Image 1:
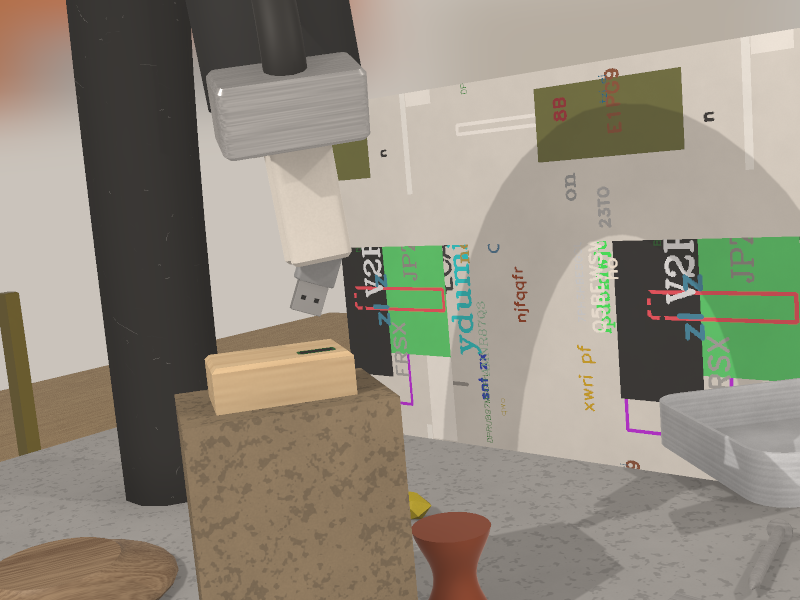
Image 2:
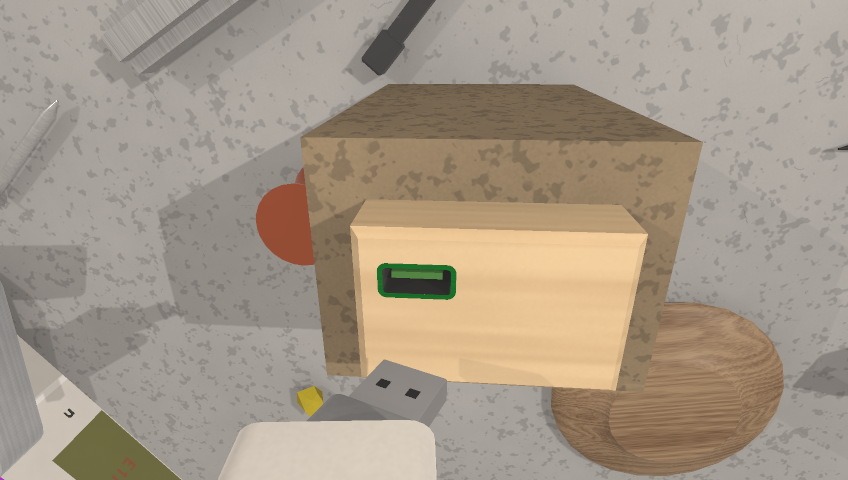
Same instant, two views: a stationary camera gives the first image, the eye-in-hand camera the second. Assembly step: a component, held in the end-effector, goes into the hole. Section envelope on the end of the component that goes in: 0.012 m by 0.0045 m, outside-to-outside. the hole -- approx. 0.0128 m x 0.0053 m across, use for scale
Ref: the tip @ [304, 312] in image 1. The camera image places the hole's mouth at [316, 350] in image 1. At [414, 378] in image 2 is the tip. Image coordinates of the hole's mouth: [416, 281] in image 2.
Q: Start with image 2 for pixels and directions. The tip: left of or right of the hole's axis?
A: right
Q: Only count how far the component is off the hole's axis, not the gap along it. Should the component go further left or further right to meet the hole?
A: left
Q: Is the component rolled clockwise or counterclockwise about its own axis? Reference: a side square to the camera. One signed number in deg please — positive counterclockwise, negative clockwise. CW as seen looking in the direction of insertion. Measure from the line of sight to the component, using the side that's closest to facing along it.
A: +30
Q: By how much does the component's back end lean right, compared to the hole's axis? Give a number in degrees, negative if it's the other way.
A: -22
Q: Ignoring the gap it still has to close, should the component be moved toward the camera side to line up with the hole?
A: Yes
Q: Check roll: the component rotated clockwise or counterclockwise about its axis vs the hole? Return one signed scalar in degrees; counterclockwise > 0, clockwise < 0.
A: 0
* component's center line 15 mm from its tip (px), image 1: [315, 275]
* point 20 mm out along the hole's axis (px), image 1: [310, 299]
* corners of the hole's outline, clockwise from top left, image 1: [298, 352], [331, 347], [333, 349], [300, 354]
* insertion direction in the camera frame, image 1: [0.09, 0.99, 0.13]
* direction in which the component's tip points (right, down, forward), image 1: [-0.28, 0.96, 0.05]
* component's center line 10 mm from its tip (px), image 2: [384, 417]
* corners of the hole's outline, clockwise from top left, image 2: [381, 267], [451, 270], [450, 295], [383, 292]
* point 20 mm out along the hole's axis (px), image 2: [402, 347]
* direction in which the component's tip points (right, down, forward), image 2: [0.45, -0.33, 0.83]
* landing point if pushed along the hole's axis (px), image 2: [422, 331]
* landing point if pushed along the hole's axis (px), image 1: [308, 346]
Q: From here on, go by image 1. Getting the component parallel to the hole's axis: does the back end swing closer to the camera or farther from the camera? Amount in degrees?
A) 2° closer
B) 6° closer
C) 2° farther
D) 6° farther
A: A
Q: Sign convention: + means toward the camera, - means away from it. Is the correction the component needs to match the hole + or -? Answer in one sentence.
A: The correction is +.
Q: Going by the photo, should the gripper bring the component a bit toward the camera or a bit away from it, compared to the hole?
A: A bit toward the camera, 10.7 mm.
